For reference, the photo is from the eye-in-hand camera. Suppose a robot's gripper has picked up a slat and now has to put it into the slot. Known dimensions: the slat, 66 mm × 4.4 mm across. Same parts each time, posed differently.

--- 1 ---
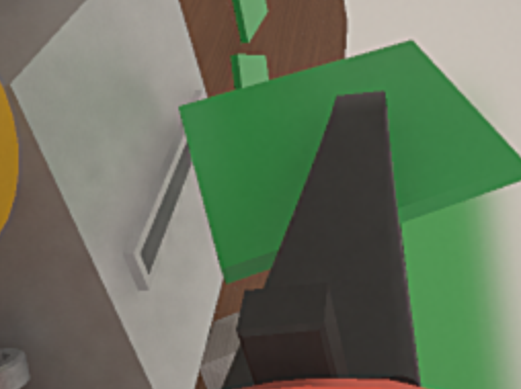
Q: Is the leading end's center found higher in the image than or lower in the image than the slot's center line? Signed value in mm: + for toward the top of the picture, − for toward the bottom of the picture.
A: -2.3

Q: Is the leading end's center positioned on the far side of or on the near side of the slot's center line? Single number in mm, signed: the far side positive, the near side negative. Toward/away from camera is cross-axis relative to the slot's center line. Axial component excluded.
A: -20.4

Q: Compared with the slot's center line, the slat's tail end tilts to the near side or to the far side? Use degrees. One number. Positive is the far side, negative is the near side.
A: 16.2

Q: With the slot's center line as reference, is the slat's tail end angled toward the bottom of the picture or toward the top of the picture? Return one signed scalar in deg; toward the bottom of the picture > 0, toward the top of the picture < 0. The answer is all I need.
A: -12.0

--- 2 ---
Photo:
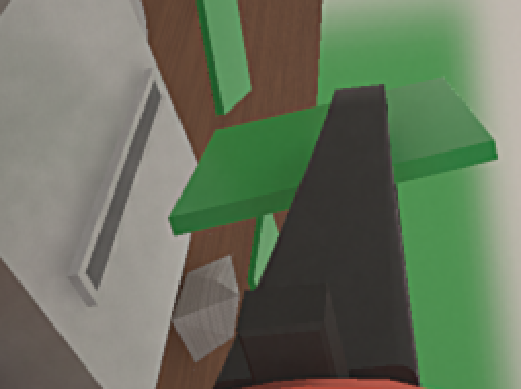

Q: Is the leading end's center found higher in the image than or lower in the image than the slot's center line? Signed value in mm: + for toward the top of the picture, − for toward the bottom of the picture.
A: -2.5

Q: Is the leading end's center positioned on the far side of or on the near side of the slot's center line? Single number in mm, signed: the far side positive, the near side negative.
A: -2.7

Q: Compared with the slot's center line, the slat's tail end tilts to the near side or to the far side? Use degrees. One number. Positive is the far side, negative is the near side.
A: 4.2

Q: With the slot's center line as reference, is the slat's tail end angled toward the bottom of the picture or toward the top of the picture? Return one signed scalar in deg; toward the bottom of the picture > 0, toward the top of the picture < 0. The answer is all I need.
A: -7.5

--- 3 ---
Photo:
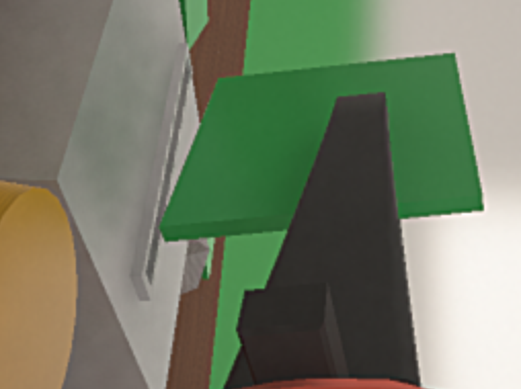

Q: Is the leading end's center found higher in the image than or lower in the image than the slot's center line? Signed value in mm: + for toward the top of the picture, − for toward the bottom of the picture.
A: 2.7

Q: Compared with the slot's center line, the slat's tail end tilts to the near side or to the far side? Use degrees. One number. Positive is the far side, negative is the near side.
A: -9.1

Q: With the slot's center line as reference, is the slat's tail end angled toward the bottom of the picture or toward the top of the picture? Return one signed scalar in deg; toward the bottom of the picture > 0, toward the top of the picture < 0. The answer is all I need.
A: -6.8

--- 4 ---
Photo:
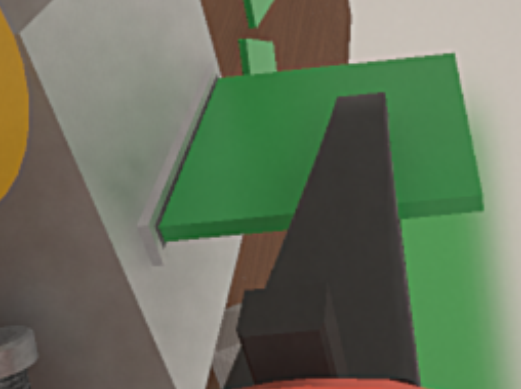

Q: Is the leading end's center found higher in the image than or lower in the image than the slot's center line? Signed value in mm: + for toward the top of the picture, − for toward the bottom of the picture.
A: 0.0

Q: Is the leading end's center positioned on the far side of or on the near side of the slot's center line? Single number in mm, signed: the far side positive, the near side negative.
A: 0.0

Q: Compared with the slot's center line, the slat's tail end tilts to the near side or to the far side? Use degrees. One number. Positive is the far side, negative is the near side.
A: 0.0

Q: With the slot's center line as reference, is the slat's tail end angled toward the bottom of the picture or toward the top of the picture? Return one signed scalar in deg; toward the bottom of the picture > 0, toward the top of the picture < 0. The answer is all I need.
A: 0.0

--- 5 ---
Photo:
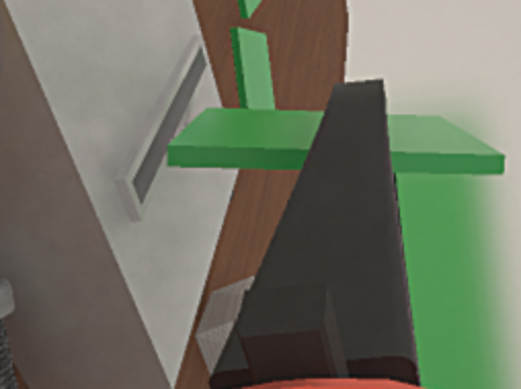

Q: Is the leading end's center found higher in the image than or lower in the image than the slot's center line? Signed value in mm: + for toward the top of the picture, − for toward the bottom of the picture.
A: -4.9

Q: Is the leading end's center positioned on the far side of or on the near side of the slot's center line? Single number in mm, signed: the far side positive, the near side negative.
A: -9.3

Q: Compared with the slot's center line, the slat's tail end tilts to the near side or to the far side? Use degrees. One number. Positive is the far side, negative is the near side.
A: 11.0

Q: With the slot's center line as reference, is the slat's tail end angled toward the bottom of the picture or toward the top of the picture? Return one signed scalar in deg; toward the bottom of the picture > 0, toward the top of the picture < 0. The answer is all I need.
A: 8.2

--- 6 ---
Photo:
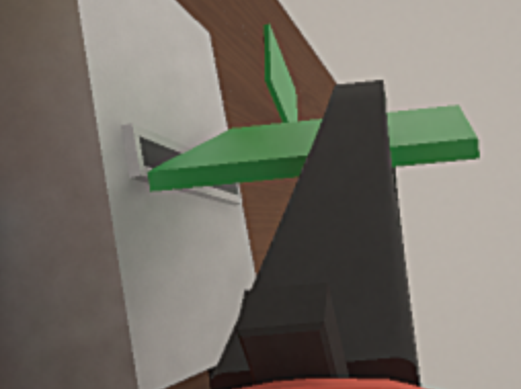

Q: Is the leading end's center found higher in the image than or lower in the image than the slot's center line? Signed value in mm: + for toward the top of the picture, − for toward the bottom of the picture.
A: 4.1

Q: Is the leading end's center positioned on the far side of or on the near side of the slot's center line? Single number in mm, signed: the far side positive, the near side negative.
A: -2.1

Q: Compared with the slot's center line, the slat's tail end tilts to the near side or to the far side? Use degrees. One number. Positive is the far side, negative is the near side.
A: -1.1

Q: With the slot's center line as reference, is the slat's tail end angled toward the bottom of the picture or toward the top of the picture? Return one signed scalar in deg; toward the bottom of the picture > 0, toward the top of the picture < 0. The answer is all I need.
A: 7.6

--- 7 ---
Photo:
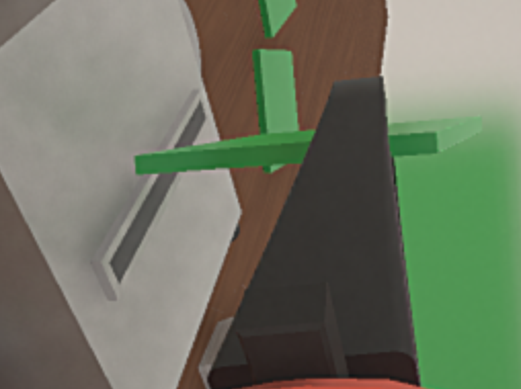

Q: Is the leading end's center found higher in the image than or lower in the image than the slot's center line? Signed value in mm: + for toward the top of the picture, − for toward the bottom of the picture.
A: 6.4

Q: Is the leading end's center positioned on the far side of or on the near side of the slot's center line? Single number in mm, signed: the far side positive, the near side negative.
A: 9.3

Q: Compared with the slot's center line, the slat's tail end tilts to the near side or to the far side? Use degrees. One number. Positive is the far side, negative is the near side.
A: -8.6

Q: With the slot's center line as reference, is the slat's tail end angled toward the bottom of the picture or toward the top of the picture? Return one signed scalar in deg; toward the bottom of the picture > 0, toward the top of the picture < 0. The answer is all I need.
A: -0.7

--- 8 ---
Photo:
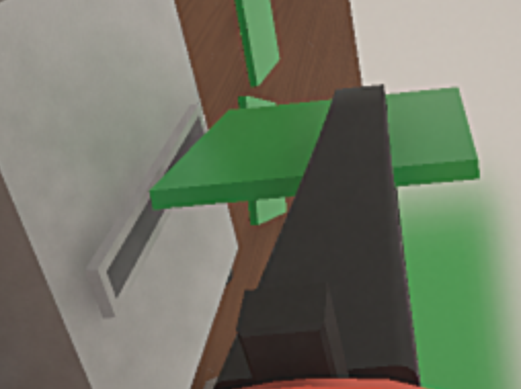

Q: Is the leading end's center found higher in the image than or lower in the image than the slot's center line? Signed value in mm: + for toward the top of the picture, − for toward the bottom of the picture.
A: 8.7

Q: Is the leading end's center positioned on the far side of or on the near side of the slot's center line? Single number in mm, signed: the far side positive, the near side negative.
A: 16.9

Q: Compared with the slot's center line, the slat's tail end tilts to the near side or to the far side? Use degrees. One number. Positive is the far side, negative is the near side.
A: 0.0

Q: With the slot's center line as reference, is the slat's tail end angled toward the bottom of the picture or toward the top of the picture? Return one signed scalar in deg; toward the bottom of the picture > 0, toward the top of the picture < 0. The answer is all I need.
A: 0.0
